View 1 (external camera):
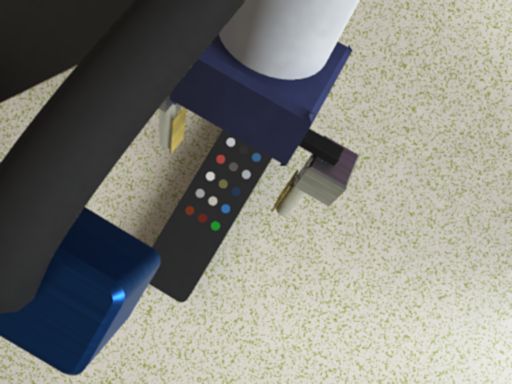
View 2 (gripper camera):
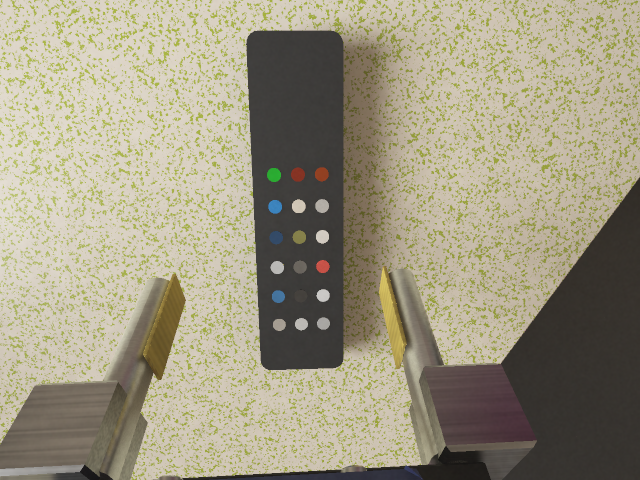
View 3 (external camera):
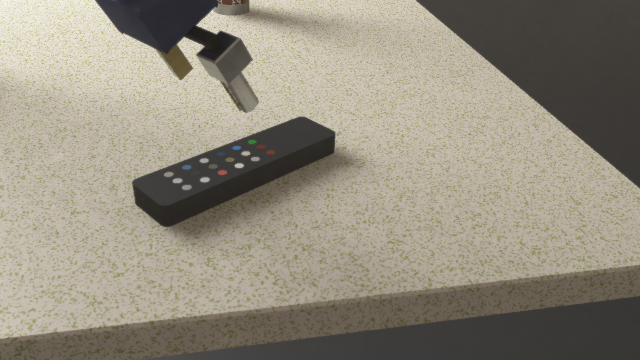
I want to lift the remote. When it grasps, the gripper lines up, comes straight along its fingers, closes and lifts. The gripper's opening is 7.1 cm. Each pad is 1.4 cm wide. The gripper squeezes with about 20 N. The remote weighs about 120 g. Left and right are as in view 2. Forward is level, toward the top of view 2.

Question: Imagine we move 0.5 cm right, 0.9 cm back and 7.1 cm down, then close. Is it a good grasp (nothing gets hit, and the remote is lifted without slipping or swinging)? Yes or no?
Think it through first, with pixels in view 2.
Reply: Open fingertips: (236, 263) and (363, 258)
Their height above the table: 0.8 cm
Way in: clear.
The fingers overlap it by 1.7 cm from their tips.
Width at the pads: 4.5 cm
Once gripped, the pads press on it head-on.
Weight: about 120 g
Center of mass: (299, 212)
The pads can hold that.
Answer: Yes

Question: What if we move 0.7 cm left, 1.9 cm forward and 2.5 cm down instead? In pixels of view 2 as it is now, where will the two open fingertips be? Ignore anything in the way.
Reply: (182, 224) and (353, 218)

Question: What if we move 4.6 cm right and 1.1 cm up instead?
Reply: (310, 296) and (523, 287)

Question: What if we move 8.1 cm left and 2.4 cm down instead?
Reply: (3, 270) and (177, 263)

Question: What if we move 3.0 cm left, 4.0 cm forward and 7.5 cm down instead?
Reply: (166, 173) and (299, 169)

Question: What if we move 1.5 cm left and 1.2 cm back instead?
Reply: (140, 320) and (337, 312)

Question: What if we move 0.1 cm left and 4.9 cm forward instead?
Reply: (169, 145) and (382, 139)
